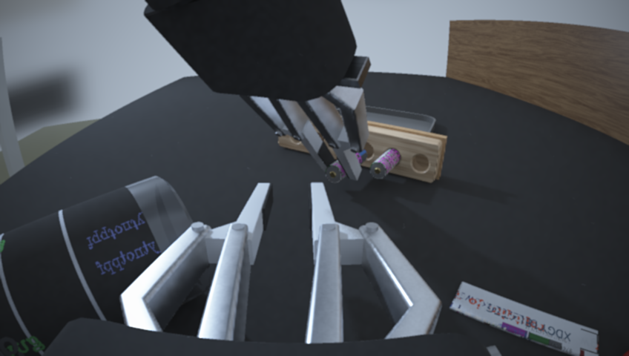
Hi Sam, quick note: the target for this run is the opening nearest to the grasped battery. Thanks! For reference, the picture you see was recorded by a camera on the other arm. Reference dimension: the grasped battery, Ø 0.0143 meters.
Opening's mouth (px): [365, 151]
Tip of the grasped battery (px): [360, 154]
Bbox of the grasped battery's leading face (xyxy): [352, 147, 367, 162]
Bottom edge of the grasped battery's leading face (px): [359, 162]
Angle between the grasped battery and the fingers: 47°
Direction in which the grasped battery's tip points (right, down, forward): [0.54, -0.34, 0.77]
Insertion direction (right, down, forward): [0.54, -0.34, 0.77]
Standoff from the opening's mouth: 11 mm
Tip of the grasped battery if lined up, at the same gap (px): [360, 154]
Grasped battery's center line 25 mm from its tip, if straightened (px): [347, 163]
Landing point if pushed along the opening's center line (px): [365, 151]

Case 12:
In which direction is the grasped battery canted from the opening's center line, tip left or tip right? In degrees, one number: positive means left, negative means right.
0
